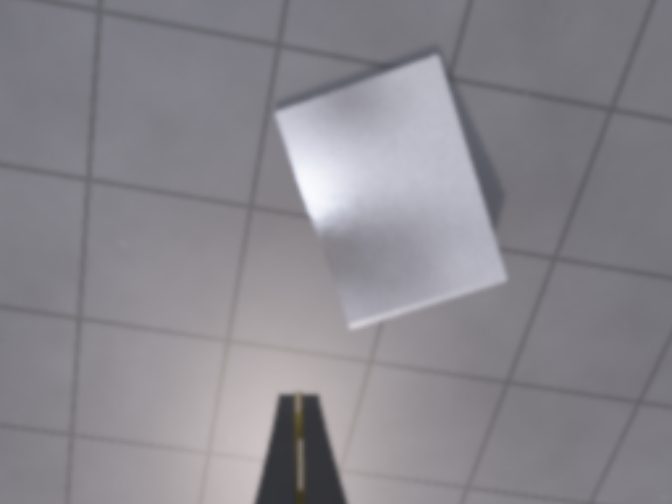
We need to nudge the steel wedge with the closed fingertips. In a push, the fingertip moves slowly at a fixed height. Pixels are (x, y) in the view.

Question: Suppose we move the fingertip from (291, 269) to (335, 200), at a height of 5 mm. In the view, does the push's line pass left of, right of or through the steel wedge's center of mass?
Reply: Left of it

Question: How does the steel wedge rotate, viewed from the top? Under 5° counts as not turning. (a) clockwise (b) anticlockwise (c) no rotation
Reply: a
